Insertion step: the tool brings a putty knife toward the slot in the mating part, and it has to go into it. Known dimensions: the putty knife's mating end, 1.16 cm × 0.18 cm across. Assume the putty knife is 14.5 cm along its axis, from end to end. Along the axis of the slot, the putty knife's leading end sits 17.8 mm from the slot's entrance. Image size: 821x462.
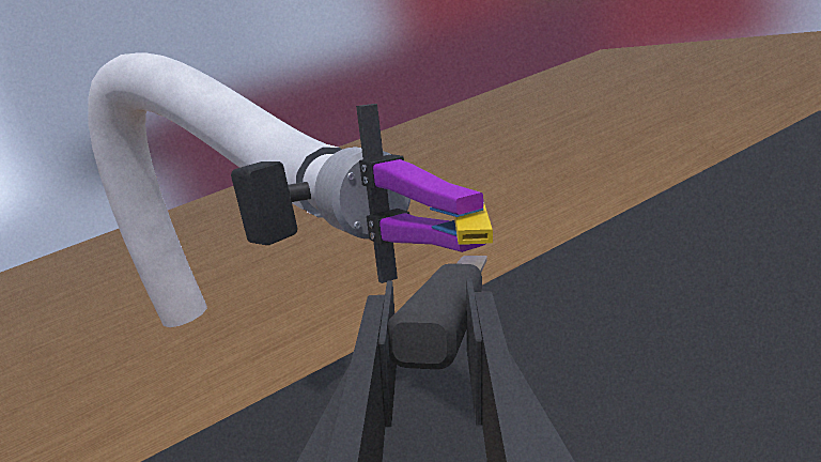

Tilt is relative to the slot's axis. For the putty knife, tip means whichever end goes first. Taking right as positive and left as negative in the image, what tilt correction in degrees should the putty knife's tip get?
-6°
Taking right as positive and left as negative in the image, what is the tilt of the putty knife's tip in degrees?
6°
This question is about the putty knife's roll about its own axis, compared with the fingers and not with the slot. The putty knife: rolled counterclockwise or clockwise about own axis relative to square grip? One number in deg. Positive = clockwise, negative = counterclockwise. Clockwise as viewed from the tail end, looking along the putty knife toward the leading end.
1
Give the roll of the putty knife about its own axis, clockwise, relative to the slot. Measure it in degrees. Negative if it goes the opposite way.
0
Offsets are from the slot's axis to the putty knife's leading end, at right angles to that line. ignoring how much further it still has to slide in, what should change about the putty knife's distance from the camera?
make it closer
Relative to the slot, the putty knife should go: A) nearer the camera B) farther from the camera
A
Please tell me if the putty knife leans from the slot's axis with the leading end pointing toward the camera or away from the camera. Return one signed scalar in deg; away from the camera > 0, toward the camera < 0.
18
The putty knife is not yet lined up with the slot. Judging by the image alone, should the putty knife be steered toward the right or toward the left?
Toward the right
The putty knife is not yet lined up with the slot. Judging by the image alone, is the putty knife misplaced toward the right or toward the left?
Toward the left
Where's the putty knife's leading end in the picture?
[475, 256]
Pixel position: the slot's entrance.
[475, 236]
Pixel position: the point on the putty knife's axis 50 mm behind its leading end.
[464, 273]
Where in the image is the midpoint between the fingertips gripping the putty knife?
[430, 316]
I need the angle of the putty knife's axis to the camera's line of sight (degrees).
9 degrees
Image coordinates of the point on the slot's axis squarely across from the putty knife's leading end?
[478, 250]
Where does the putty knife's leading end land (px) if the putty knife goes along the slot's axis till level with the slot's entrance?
[472, 242]
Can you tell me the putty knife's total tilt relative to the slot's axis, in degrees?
19 degrees
